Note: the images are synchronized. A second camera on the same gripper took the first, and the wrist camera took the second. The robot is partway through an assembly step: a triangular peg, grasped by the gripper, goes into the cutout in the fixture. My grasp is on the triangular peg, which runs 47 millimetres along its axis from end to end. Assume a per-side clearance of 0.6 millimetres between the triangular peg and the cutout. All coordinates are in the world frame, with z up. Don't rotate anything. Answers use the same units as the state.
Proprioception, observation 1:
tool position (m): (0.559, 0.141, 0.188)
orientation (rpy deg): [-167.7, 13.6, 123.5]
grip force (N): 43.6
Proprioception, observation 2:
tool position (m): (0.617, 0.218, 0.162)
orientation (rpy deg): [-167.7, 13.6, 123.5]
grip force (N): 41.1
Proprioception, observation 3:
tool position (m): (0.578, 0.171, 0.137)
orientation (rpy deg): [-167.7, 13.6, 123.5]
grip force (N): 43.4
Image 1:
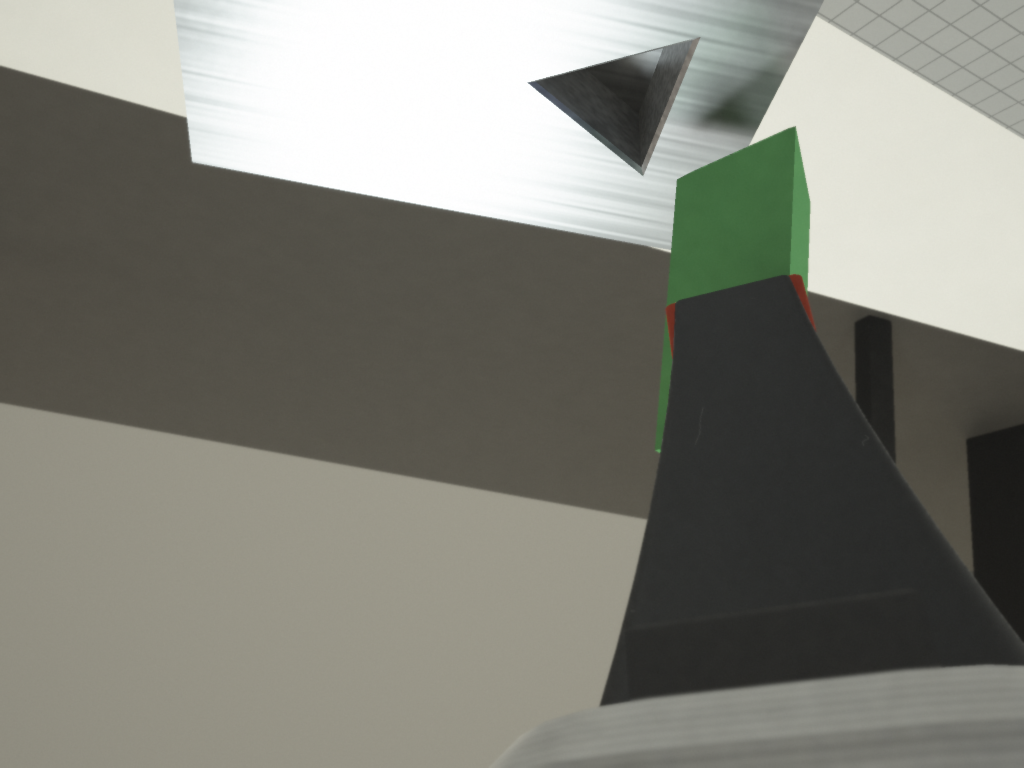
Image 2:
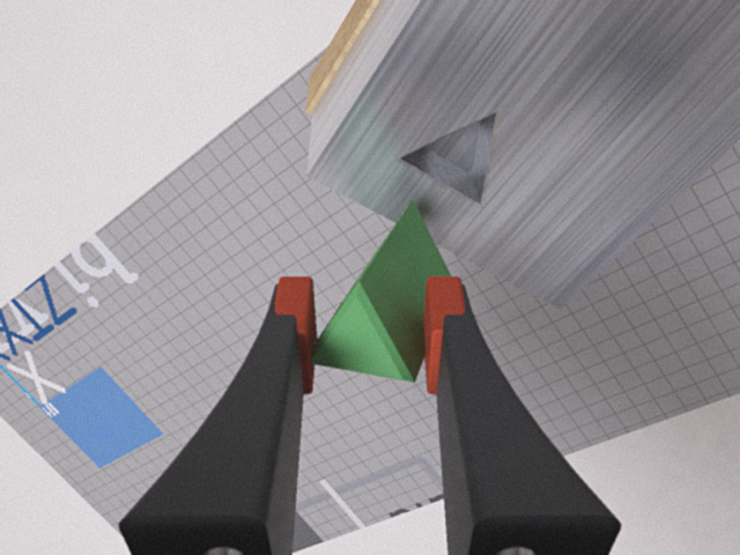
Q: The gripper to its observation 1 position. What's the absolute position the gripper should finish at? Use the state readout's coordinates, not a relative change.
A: (0.559, 0.141, 0.188)

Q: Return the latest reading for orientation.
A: [-167.7, 13.6, 123.5]

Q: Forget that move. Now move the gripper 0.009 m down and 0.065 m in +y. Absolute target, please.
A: (0.578, 0.236, 0.128)
